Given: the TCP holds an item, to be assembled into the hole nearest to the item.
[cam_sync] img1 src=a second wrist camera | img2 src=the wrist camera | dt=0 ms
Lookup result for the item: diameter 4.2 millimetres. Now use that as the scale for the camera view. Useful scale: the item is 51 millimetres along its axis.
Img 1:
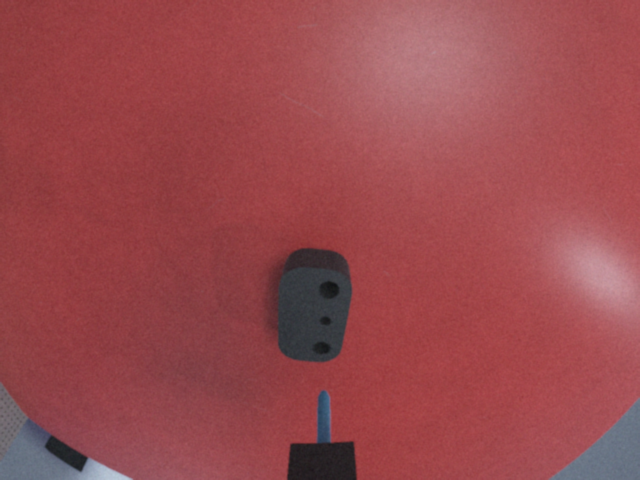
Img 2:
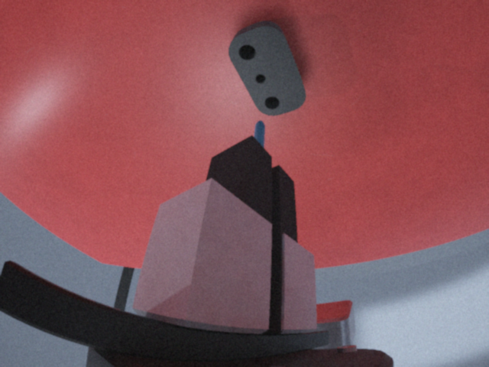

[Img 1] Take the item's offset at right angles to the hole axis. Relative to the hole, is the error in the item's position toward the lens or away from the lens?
Toward the lens

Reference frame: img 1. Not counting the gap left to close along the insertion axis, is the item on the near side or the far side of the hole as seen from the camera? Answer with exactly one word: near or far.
near
